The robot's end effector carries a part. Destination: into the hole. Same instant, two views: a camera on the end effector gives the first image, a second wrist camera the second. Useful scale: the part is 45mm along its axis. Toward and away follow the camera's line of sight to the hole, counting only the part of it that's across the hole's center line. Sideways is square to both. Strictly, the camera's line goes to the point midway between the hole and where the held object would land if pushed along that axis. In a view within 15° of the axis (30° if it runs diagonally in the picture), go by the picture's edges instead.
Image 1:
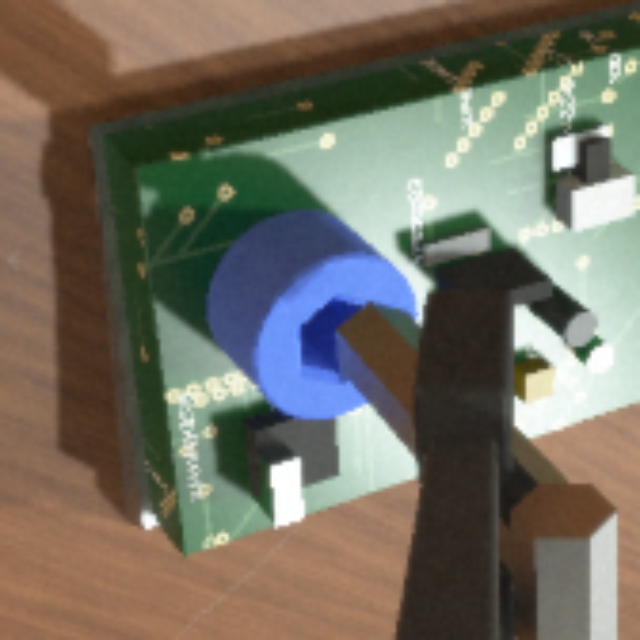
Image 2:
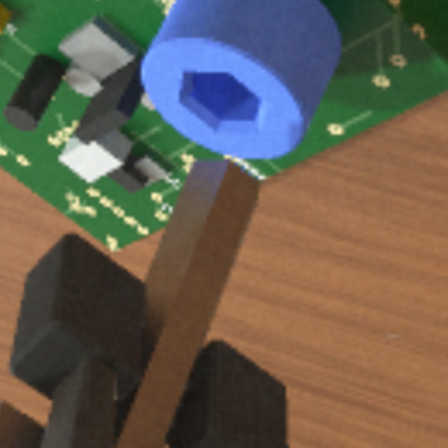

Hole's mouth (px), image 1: (338, 339)
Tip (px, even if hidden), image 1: (370, 337)
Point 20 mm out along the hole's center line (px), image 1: (434, 432)
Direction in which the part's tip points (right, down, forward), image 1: [-0.47, -0.48, 0.74]
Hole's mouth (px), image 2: (222, 103)
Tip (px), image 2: (226, 180)
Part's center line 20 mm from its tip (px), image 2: (166, 331)
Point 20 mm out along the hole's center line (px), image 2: (151, 249)
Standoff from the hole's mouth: 7.6 mm
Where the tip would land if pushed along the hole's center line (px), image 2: (251, 126)
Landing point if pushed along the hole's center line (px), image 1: (335, 304)

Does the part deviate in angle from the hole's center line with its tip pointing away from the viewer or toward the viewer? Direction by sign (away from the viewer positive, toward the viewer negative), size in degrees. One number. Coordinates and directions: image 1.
4

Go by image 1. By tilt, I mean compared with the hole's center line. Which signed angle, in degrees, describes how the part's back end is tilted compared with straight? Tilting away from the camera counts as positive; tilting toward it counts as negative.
-4°

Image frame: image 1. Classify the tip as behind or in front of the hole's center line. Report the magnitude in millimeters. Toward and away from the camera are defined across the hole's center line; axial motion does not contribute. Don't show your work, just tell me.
3.5 mm in front

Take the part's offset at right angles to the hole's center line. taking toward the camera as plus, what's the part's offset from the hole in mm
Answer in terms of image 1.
+3.5 mm

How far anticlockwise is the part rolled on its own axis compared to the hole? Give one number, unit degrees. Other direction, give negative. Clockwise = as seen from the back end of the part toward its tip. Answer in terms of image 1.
1

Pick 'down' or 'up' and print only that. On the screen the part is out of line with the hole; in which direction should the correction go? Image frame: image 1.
down

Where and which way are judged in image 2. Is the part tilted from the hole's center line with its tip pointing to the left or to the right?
Left

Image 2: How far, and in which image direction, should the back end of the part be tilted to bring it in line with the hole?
3° to the left

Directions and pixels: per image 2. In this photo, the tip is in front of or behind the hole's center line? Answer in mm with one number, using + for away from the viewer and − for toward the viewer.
1.5
